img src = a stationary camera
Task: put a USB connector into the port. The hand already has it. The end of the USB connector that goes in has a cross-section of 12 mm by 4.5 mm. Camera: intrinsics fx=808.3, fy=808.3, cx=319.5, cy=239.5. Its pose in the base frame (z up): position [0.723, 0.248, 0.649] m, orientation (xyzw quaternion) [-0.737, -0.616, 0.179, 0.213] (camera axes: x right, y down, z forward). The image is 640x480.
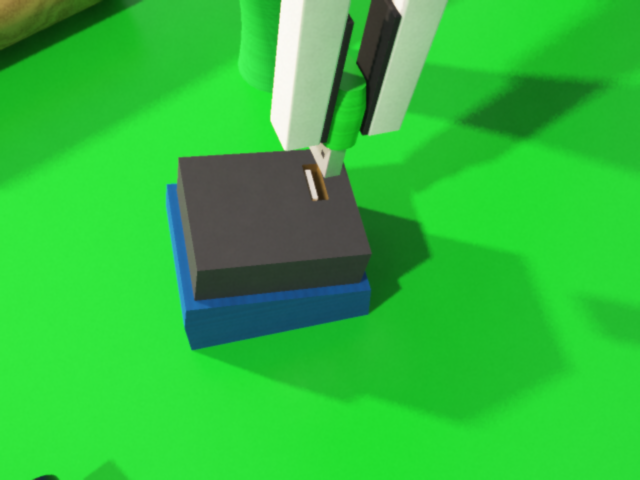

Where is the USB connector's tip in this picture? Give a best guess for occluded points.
(323, 159)
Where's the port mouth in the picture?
(315, 181)
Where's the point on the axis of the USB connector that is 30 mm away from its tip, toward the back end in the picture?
(343, 72)
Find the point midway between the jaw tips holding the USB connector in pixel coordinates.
(336, 124)
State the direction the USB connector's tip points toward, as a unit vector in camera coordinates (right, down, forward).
[-0.15, 0.59, 0.80]
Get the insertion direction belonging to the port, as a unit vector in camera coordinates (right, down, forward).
[-0.17, 0.56, 0.81]
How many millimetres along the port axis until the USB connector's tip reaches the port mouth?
8.8 mm
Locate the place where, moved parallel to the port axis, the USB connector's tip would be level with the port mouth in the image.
(318, 180)
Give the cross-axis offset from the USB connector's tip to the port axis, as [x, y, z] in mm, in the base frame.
[0.3, -0.8, 0.2]
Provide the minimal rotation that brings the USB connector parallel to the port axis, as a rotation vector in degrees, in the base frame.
[-1, 2, 0]
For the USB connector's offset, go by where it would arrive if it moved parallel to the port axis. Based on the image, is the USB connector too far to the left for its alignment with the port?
No
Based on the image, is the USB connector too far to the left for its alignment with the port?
No
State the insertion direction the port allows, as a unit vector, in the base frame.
[0.01, -0.18, -0.98]
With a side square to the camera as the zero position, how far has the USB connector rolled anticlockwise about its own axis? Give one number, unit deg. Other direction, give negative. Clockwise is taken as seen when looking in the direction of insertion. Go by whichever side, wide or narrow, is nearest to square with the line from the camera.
31.2
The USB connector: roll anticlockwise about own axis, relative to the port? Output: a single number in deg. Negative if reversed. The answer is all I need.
8.2
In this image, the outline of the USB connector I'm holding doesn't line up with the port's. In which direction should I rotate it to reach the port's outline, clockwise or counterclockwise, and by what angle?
Clockwise, 8.2°.
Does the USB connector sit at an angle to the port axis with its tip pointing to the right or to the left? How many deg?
right, 1.6°
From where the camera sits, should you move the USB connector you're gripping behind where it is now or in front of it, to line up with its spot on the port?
In front
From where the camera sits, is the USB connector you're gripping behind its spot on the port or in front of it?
Behind
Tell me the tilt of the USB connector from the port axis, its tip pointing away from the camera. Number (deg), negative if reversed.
-1.4
